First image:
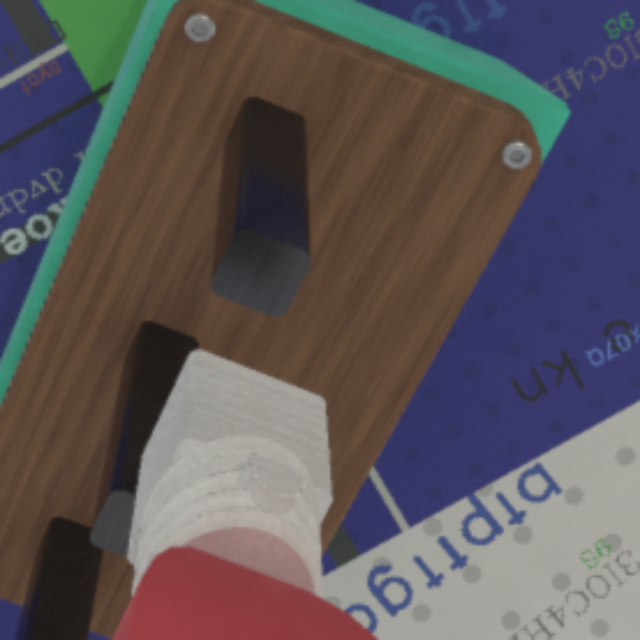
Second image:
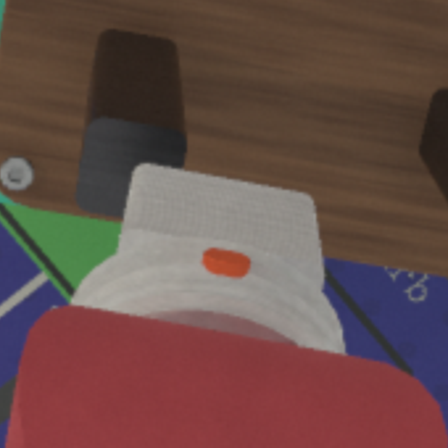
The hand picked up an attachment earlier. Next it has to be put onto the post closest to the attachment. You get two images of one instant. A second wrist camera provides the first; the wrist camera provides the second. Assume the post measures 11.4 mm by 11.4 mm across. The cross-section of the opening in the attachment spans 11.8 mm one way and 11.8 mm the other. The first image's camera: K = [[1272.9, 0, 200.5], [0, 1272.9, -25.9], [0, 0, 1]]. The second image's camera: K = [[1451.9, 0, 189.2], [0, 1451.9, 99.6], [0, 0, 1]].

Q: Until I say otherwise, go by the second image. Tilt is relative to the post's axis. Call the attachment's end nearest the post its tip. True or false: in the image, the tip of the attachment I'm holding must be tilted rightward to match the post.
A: False
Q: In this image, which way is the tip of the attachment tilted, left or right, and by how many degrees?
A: Right, 4 degrees
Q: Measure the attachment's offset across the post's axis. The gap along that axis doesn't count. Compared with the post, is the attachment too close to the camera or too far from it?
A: Too far
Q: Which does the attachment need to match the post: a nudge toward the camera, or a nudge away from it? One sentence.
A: It needs a nudge toward the camera.
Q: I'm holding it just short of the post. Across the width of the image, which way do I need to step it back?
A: To the left.
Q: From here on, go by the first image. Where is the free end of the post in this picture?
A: [260, 273]
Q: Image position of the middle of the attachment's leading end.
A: [233, 429]
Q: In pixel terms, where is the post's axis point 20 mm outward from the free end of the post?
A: [257, 363]
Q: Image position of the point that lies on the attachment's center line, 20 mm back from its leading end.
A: [227, 545]
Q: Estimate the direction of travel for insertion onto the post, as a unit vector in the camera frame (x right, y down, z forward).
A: [0.06, -0.33, 0.94]
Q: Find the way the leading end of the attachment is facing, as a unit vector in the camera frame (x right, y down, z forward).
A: [0.05, -0.27, 0.96]
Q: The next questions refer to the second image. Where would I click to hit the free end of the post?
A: [131, 171]
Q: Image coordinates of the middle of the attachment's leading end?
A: [208, 261]
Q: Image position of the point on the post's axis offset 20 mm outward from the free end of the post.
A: [130, 236]
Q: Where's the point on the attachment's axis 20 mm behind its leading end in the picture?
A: [204, 353]
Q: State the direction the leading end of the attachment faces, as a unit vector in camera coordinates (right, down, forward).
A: [0.03, -0.28, 0.96]
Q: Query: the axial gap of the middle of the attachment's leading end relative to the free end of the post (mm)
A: 23.4
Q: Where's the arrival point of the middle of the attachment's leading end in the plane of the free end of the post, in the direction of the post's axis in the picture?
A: [199, 181]
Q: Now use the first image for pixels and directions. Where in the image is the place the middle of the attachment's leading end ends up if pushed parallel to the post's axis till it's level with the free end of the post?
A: [239, 317]
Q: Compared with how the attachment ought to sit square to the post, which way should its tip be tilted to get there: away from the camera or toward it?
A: Toward it
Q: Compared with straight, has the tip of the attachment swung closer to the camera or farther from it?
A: farther
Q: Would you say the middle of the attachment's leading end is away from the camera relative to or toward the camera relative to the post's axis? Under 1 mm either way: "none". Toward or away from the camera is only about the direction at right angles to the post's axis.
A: Away
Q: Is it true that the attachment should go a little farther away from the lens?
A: No
